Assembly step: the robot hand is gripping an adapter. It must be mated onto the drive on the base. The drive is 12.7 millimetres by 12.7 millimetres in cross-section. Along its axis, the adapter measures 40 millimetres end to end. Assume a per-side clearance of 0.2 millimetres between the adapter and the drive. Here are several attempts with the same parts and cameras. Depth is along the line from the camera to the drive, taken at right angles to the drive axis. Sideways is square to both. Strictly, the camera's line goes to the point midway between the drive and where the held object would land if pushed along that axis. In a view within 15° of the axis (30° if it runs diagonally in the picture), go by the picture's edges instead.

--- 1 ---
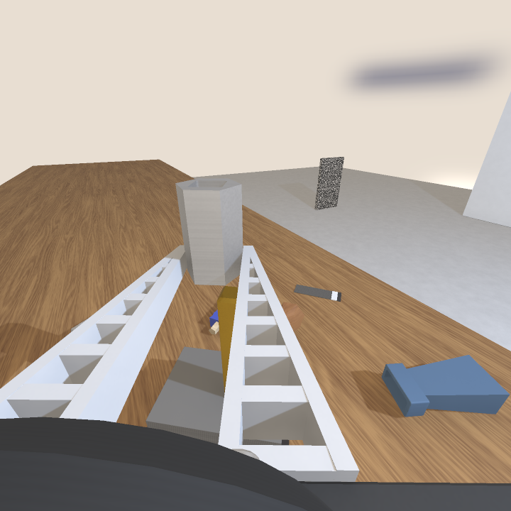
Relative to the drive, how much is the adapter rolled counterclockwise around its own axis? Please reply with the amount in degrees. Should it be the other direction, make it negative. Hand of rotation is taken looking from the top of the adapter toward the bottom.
5
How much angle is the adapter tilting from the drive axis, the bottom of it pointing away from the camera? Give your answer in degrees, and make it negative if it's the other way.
0
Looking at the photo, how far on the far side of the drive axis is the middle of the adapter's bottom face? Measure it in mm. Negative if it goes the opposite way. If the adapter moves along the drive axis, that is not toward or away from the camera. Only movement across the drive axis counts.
3.1

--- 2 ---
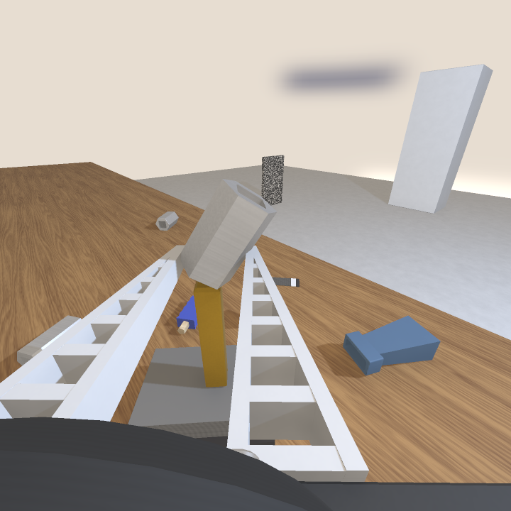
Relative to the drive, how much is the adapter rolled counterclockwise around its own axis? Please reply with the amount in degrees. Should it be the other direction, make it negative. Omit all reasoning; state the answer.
3
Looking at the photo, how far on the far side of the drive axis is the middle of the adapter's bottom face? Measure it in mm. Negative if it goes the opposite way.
-3.5

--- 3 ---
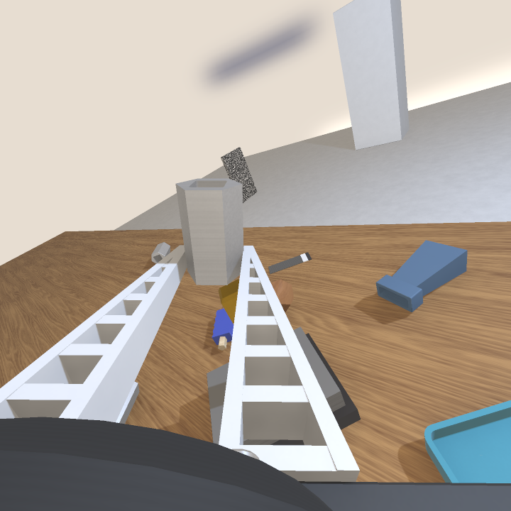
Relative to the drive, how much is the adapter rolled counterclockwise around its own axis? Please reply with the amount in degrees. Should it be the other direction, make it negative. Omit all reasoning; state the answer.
-15
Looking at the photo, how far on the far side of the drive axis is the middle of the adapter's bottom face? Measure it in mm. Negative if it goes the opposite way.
2.3

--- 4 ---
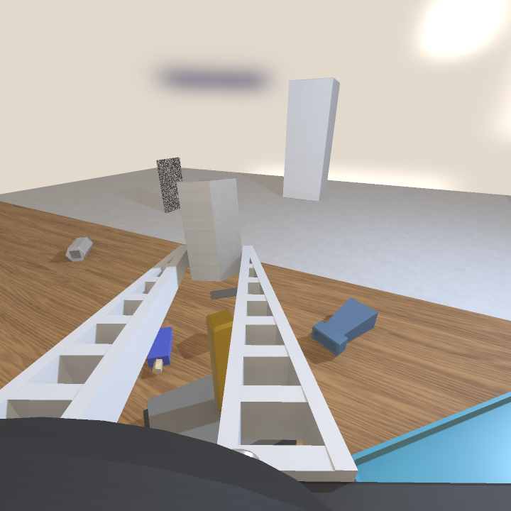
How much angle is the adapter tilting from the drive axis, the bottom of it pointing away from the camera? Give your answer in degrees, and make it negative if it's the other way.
-9
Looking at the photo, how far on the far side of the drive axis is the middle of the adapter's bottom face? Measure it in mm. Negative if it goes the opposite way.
2.7

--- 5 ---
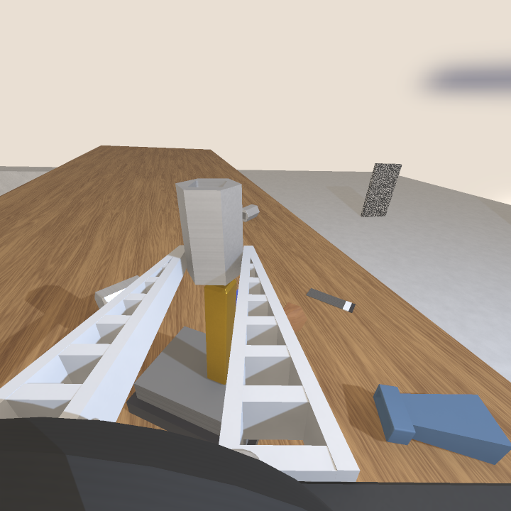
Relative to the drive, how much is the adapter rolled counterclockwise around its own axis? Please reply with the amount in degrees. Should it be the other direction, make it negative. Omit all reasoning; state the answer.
18
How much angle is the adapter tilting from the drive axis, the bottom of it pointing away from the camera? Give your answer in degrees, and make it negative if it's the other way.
-2
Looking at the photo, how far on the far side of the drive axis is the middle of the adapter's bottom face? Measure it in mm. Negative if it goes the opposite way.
-5.4

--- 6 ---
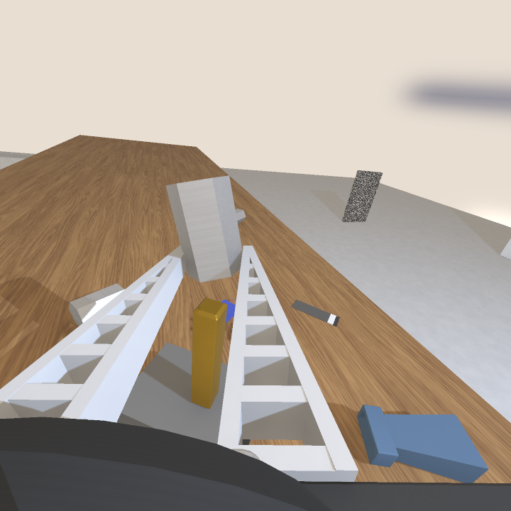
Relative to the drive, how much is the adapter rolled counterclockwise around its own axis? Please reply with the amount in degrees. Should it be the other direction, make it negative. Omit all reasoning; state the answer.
24
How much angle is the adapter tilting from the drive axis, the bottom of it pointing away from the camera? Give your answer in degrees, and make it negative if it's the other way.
-12
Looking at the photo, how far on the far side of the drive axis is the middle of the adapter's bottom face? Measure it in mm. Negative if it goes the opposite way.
3.9

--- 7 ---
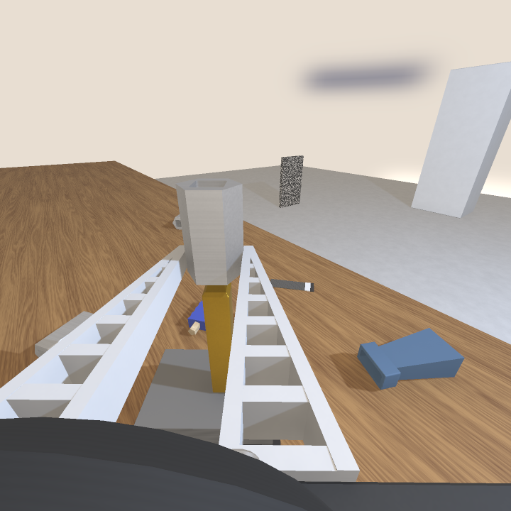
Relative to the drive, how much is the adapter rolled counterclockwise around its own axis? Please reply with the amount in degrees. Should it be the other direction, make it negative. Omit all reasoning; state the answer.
0
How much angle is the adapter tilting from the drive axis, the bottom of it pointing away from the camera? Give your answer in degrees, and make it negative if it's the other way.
0
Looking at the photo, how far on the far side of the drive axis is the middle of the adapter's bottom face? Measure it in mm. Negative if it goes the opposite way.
0.0

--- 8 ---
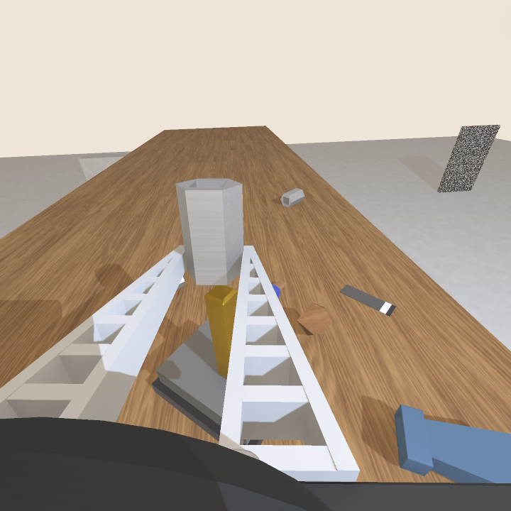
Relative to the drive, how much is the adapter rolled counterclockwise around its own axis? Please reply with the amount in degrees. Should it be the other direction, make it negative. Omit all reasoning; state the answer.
32
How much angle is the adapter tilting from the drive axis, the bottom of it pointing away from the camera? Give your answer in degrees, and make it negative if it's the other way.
-6
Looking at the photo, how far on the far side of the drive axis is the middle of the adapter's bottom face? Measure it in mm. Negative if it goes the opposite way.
-3.2
